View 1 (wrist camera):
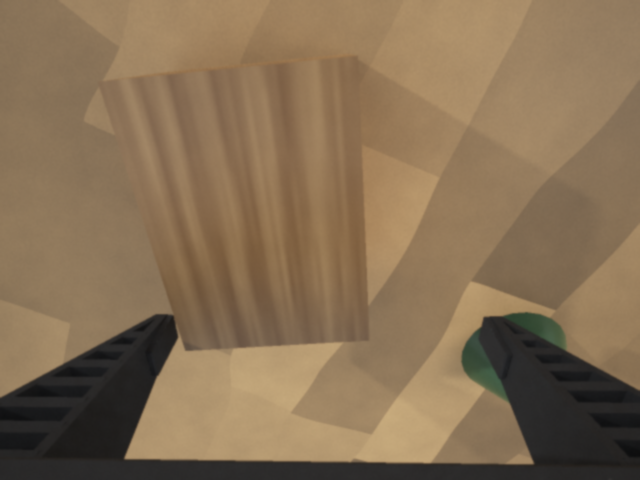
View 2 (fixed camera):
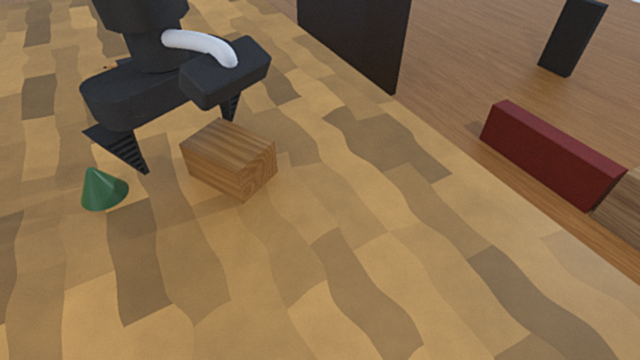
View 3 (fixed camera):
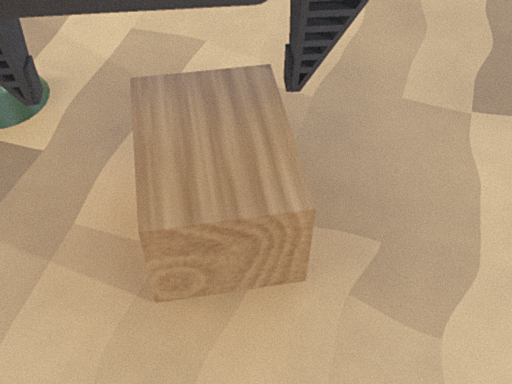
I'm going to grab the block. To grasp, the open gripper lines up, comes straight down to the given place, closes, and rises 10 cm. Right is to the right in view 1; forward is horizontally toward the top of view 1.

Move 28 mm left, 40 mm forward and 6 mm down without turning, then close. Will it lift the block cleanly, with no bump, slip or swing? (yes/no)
yes

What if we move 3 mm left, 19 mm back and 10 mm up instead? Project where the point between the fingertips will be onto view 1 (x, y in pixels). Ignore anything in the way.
(317, 388)

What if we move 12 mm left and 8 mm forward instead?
(292, 307)

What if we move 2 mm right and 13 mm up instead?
(332, 350)
